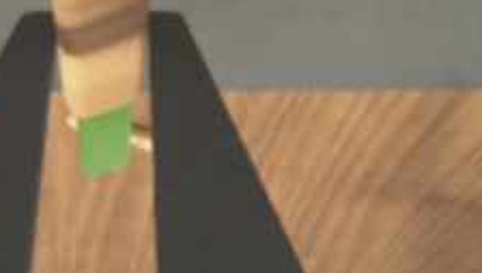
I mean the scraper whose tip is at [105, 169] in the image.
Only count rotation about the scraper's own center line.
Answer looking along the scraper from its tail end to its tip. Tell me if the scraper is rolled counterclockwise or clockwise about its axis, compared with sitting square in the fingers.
counterclockwise
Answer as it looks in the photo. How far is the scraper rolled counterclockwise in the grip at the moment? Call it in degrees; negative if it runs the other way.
20
